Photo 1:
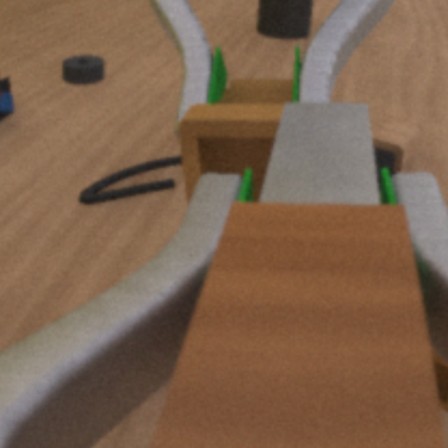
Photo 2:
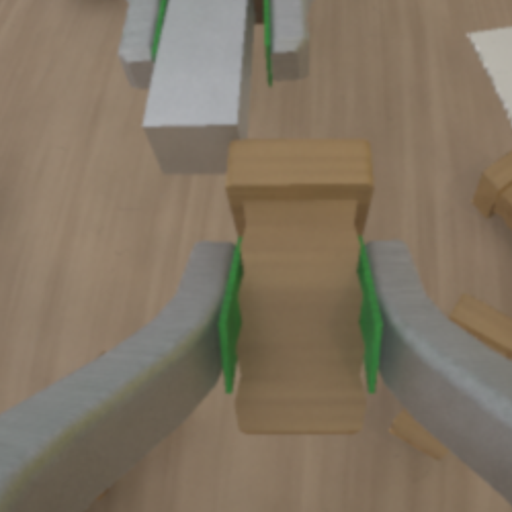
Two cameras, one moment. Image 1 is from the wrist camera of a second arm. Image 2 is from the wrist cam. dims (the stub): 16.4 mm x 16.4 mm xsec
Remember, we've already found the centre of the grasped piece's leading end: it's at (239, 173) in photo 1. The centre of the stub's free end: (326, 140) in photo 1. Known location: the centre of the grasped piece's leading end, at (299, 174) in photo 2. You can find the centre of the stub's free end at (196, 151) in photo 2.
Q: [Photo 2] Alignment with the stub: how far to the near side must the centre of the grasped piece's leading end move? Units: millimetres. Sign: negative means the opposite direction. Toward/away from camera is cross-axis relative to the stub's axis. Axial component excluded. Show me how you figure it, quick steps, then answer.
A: Photo 2: leading end at (299, 174), stub at (196, 151)
Photo 1: leading end at (239, 173), stub at (326, 140)
Let g be the gap along the axis, d the offset away from photo 2's camera, and s the offset to the right in photo 2
s ≈ 19.4 mm
In photo 2 it looks 2.1 mm out along the axis: 0.85 g + 0.53 d - 0.06 s = 2.1
In photo 1 it looks -8.3 mm out along the axis: 0.41 g - 0.9 d - 0.15 s = -8.3
Solving: g = 0.1 mm, d = 6.0 mm
Final answer: 6.0
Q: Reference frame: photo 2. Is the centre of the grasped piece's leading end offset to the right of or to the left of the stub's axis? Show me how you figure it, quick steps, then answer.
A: Leading end at (299, 174), stub at (196, 151)
Gap along the axis ≈ 0.2 mm
Pushed straight on, it lands at (299, 173)
Its miss has a component of 104.2 px right
Scale that way ≈ 5.38 px/mm
Offset = 104.2 / 5.38 = 19.4 mm
Final answer: right
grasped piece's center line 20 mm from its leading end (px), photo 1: (252, 136)
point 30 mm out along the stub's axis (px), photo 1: (329, 92)
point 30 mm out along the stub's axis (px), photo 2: (181, 312)
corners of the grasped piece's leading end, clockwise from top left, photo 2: (227, 138), (371, 137), (358, 203), (241, 204)
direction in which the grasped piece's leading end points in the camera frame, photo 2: [0.01, -0.87, 0.50]
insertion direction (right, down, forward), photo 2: [0.01, -0.87, 0.50]
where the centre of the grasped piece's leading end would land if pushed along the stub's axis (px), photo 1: (238, 173)
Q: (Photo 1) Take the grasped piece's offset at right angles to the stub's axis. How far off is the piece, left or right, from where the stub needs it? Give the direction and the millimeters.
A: 16.3 mm left
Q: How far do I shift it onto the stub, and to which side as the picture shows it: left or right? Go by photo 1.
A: 16.3 mm to the right
